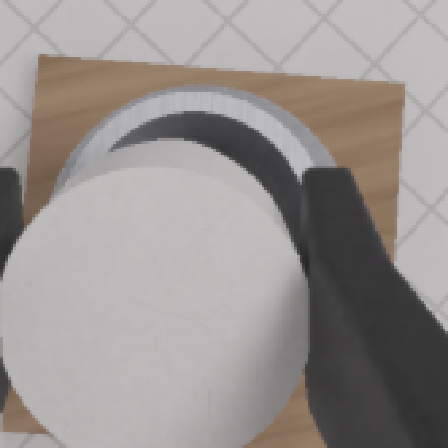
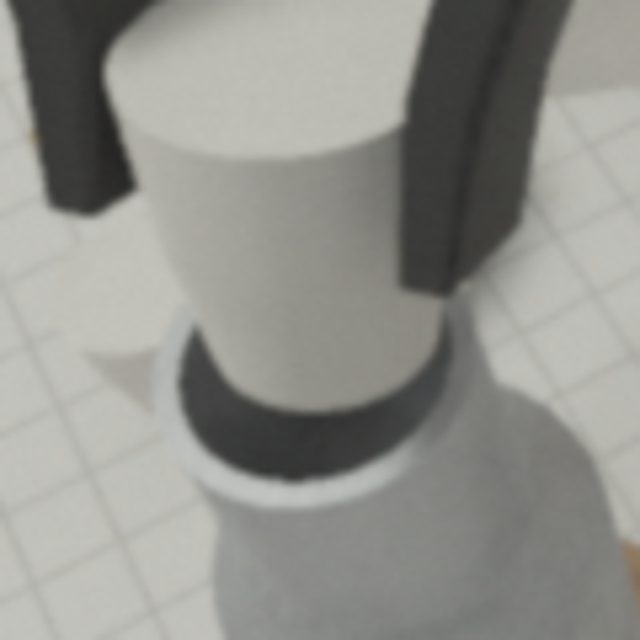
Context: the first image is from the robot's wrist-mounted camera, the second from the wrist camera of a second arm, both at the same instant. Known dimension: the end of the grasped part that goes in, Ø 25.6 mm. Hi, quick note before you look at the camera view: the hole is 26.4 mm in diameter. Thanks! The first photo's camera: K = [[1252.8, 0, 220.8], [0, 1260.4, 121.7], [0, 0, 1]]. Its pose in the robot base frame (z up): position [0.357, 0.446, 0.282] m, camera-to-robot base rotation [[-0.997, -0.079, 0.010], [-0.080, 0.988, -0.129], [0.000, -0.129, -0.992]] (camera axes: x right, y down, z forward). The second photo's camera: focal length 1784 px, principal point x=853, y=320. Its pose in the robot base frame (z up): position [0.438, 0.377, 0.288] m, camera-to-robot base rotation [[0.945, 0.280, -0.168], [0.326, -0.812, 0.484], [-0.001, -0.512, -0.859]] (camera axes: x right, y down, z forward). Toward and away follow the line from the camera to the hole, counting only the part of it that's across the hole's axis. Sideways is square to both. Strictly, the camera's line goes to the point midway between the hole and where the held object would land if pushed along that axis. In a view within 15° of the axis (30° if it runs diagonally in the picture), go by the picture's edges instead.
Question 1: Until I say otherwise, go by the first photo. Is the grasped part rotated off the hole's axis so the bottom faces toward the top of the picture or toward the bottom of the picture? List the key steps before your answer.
Bottom at x=171, y=230
30 mm back along its center line: x=155, y=317
If it were straight, that would be at x=157, y=214
The difference has a component of 102.9 px toward the bottom of the picture
At about 11.68 px/mm, that's 102.9 / 11.68 = 8.8 mm
Its back end leans asin(8.8 / 30) = 17° that way, so its bottom points toward the top of the picture
Final answer: up
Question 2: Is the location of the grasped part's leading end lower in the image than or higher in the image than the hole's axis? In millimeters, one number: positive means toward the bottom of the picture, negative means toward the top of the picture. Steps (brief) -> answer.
Bottom at x=171, y=230, hole at x=193, y=225
Gap along the axis ≈ 5.2 mm
Pushed straight in, it lands at x=172, y=232
Its miss has a component of 6.1 px toward the bottom of the picture
Scale that way ≈ 8.81 px/mm
Offset = 6.1 / 8.81 = 0.7 mm
Final answer: 0.7
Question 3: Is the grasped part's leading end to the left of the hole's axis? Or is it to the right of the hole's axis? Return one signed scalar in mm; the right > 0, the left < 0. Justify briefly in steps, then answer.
Bottom at x=171, y=230, hole at x=193, y=225
Gap along the axis ≈ 5.2 mm
Pushed straight in, it lands at x=172, y=232
Its miss has a component of 21.0 px to the left
Scale that way ≈ 8.73 px/mm
Offset = 21.0 / 8.73 = 2.4 mm
Final answer: -2.4
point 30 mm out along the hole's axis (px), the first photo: x=186, y=210
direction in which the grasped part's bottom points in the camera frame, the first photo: [0.01, -0.17, 0.99]
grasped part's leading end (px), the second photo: x=328, y=333
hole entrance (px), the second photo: x=315, y=361
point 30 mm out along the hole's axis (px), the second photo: x=220, y=180
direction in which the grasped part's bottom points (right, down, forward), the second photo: [-0.08, 0.73, 0.68]
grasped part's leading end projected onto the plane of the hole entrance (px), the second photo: x=341, y=360
